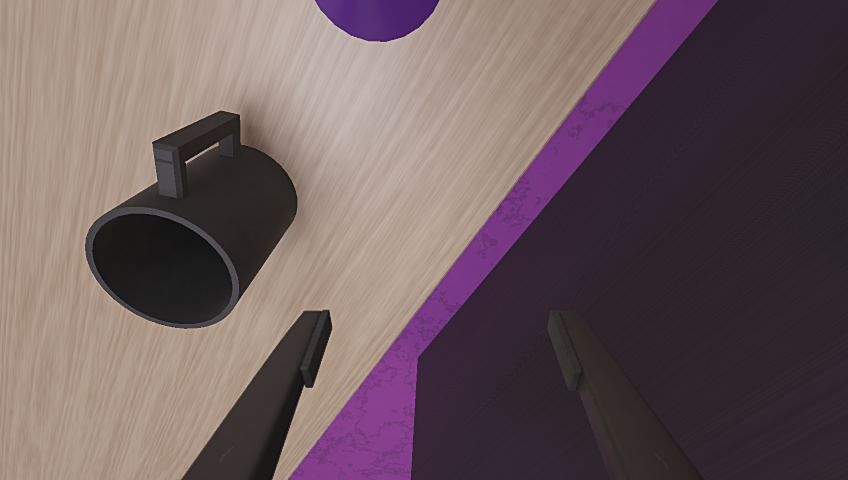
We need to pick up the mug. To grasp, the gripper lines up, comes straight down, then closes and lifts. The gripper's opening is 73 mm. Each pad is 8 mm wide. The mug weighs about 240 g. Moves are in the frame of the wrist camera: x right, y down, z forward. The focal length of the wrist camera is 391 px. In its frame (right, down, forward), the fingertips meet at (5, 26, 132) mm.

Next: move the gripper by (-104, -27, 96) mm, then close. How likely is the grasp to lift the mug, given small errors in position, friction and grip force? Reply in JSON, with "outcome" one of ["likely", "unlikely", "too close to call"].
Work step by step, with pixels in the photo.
Open fingertips: (191, 239) and (315, 239)
Their height above the table: 74 mm
Way in: clear.
The fingers overlap it by 28 mm from their tips.
Width at the pads: 3 mm
Once gripped, the pads press on it head-on.
Weight: about 240 g
Center of mass: (216, 214), 35 mm horizontally from the middle of where it's gripped
The pads can hold that.
Answer: {"outcome": "likely"}

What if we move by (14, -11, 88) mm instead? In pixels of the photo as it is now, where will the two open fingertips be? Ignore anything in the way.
(392, 267) and (523, 267)

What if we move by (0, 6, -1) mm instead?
(330, 336) and (549, 337)

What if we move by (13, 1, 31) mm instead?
(380, 306) and (556, 306)

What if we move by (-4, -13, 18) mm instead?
(332, 275) and (523, 274)
